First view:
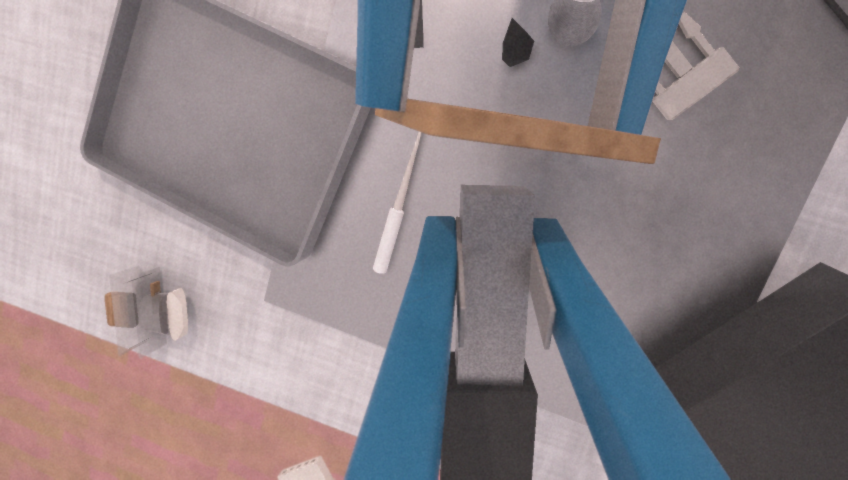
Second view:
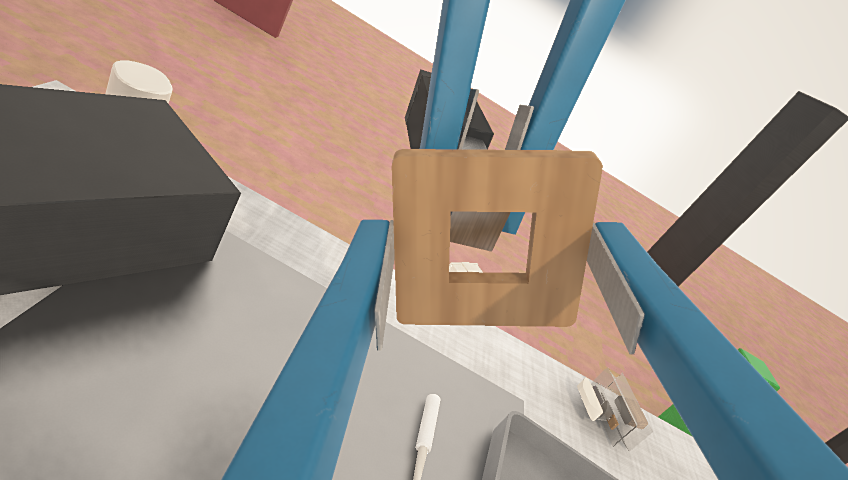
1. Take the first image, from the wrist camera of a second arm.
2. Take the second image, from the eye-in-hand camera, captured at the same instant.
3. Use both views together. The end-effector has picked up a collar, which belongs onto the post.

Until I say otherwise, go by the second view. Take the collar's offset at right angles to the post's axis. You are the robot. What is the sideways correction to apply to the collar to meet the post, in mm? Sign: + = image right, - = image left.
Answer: -2.1 mm
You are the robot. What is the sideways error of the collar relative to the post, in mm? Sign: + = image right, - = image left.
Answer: +2.1 mm
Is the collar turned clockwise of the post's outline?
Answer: No.
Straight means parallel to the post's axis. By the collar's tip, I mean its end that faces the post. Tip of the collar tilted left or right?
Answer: Right
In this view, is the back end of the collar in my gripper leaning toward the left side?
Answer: Yes
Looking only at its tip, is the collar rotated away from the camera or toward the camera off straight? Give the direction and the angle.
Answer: Away from the camera, 5.8°
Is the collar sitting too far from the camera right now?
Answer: No
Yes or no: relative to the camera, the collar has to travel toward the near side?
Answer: No
